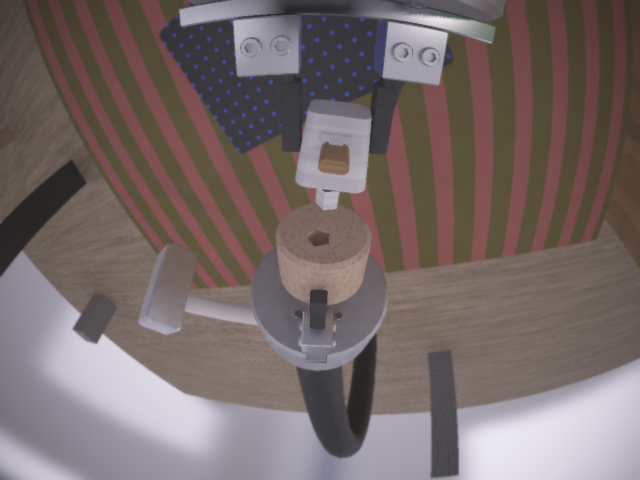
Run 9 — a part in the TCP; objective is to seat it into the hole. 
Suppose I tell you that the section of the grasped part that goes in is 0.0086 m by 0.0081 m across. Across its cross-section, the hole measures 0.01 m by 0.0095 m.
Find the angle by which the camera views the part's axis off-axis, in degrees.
52.3°
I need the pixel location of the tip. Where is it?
x=327, y=203
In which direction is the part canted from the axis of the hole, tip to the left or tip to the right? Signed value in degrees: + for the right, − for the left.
-3.8
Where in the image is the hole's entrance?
x=319, y=237
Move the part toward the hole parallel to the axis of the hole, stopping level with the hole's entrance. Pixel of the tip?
x=325, y=236
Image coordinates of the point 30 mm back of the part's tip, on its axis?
x=337, y=130
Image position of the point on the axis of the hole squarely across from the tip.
x=320, y=204
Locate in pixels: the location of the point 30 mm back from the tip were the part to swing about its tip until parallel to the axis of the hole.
x=330, y=130
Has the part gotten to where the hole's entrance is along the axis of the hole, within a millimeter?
no
